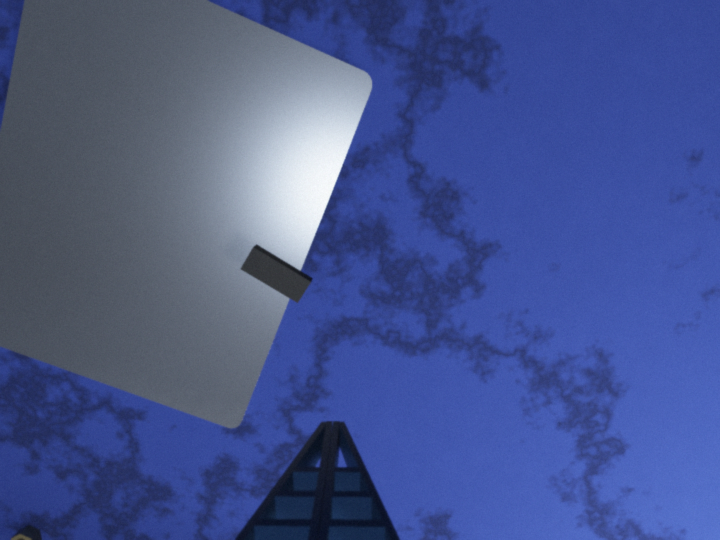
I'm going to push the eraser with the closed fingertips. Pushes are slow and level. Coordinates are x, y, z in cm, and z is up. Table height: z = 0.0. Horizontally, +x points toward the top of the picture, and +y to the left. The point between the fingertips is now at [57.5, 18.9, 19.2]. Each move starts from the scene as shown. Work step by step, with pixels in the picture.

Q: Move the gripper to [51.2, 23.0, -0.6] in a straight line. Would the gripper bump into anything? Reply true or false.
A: Path of the gripper's tip: [333, 432] to [301, 348]
Height above the table: 19.2 cm to -0.6 cm
After 20.6 cm, a finger hits the table at [302, 354].
Answer: true

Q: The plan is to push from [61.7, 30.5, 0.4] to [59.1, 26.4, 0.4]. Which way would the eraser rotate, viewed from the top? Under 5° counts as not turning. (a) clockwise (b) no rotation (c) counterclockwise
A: Center of mass: [277, 273]
Path: [195, 224] to [252, 258]
The line of the push goes through the center of mass.
That leaves almost no lever to turn it.
Answer: b

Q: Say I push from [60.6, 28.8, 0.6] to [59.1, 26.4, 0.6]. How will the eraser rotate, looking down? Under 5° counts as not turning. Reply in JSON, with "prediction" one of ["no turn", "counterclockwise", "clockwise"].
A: Center of mass: [277, 273]
Path: [218, 239] to [251, 259]
The line of the push goes through the center of mass.
That leaves almost no lever to turn it.
Answer: {"prediction": "no turn"}
